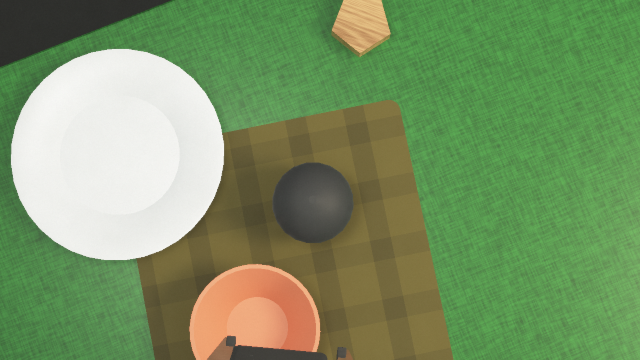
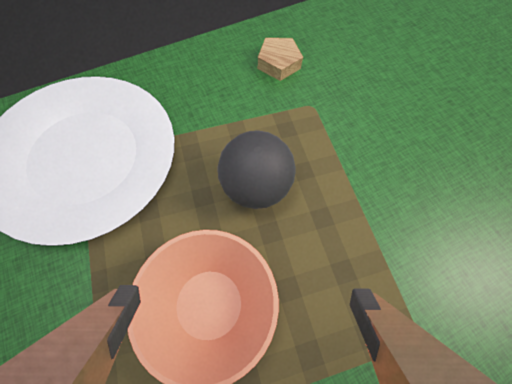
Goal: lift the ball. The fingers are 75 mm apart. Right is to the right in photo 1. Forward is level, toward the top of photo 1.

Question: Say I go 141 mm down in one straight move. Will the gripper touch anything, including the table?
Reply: No
